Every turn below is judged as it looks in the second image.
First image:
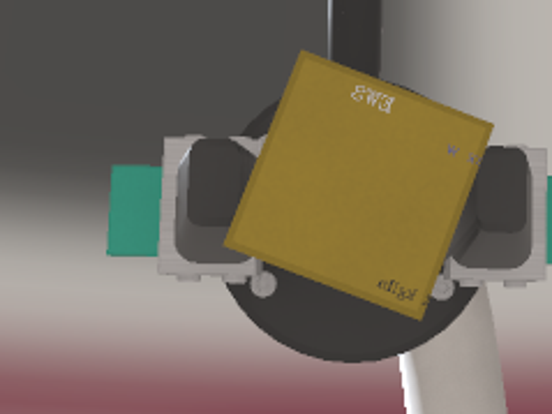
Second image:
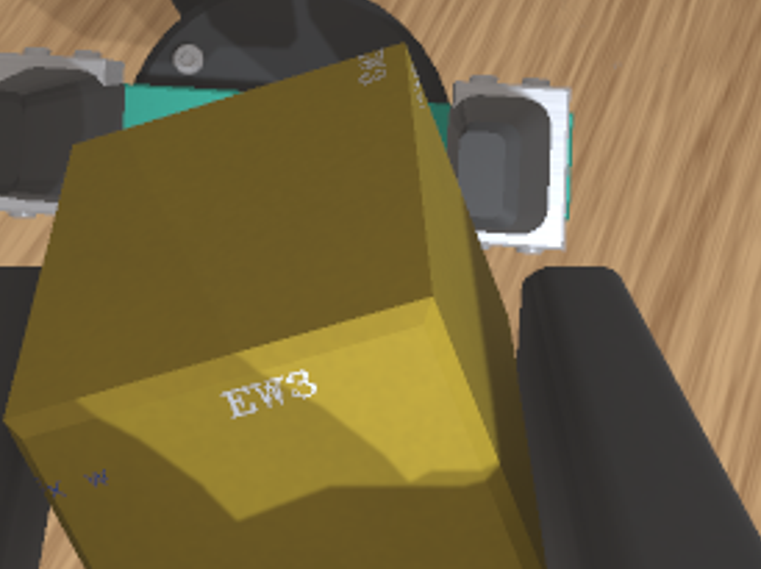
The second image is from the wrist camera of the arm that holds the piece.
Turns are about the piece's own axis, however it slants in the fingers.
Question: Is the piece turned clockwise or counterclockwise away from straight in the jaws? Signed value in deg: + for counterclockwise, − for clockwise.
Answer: 20
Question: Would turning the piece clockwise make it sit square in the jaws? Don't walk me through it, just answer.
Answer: Yes
